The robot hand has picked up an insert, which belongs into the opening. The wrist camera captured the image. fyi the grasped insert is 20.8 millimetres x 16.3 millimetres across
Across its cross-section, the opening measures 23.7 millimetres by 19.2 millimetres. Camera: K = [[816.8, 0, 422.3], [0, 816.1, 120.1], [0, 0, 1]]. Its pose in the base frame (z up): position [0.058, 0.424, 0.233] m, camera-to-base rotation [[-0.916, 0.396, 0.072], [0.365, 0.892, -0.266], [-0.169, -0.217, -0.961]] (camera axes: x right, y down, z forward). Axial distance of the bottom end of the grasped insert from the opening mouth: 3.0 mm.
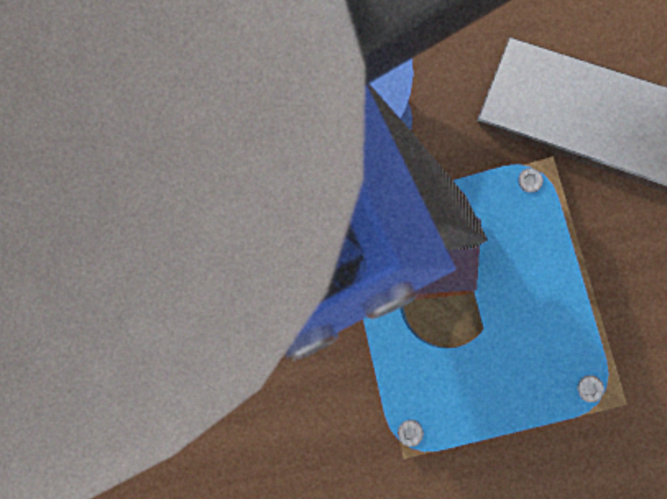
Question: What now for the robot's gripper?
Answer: Tilt the insert's tail end 7 degrees to the right, pivoting on its tip. Turn it 19 degrees anticlockwise, as seen from its tail end. Shift the insert 3.1 mm to the left and 11.3 mm toward the bottom of the picture. Then slide it straight in.
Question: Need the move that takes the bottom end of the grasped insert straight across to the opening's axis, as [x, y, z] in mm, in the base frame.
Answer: [7.0, 9.4, 0.0]
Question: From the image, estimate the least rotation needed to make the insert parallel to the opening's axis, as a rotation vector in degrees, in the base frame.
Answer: [-1, -7, 0]
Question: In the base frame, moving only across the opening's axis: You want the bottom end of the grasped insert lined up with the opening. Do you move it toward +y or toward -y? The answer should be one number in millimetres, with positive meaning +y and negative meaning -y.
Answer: 9.4
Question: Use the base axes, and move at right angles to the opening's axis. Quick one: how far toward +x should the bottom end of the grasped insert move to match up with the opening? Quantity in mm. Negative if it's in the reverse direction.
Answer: 7.0
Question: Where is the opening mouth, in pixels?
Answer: (445, 299)
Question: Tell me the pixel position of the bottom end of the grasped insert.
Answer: (456, 252)
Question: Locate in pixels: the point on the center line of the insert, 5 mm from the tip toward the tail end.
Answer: (450, 252)
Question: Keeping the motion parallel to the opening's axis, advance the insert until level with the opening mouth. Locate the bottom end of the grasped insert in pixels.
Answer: (457, 253)
